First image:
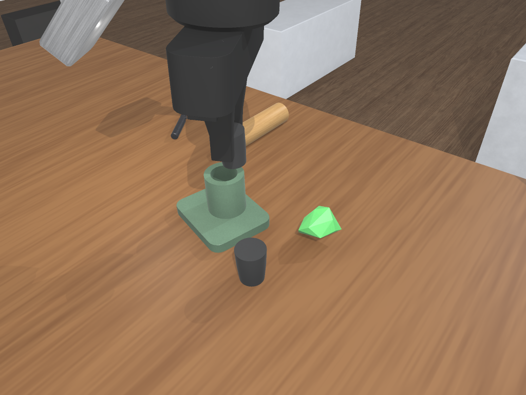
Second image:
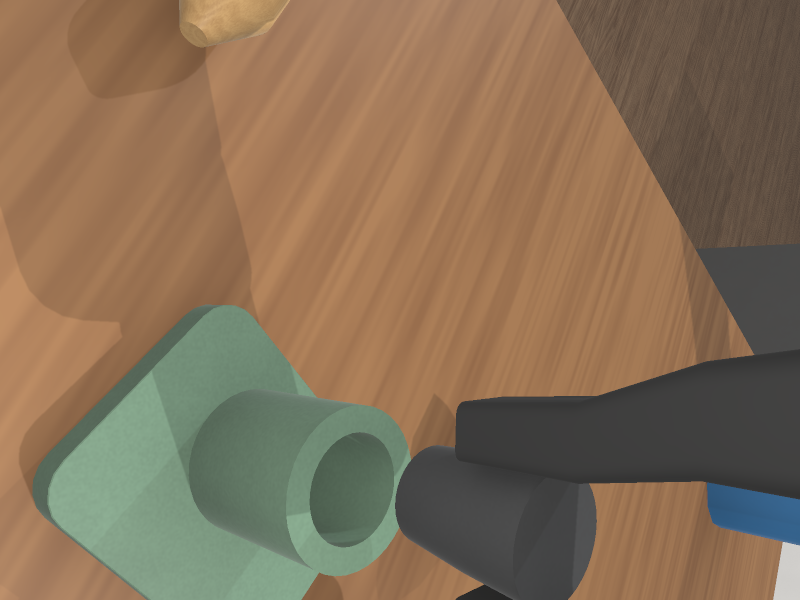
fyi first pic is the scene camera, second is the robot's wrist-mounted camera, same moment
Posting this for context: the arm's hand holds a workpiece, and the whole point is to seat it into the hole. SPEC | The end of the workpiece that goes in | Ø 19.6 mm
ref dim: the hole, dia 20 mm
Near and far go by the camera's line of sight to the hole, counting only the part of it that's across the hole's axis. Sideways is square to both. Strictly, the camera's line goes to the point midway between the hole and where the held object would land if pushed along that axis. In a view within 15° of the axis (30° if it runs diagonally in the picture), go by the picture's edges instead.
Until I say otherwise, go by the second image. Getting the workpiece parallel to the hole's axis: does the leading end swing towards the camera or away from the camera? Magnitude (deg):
towards, 2°

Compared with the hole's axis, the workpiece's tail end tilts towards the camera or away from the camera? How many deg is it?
towards, 2°

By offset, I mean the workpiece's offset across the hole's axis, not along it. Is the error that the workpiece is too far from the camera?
Yes

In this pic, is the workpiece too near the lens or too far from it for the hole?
Too far

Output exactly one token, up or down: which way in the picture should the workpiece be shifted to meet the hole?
down

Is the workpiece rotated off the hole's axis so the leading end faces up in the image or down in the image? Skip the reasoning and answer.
up

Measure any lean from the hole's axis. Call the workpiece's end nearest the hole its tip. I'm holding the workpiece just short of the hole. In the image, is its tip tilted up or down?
Up

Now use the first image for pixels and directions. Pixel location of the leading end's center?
[234, 161]

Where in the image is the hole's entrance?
[223, 173]

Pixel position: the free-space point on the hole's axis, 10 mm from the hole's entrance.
[222, 161]

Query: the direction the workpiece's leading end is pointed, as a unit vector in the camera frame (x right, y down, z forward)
[0.09, 0.75, 0.65]

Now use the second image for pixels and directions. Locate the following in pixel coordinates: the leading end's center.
[431, 493]

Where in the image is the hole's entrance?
[354, 489]

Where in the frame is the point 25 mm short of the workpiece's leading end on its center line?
[550, 537]

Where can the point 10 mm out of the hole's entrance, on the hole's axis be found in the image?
[394, 500]

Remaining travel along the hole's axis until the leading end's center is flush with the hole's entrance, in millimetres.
10.7 mm

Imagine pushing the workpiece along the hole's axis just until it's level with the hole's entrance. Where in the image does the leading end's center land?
[388, 482]

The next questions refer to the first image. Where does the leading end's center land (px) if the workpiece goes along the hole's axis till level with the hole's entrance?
[235, 174]

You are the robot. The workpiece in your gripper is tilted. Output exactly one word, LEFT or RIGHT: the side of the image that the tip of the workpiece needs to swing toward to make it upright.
LEFT

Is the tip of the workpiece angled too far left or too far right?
Too far right
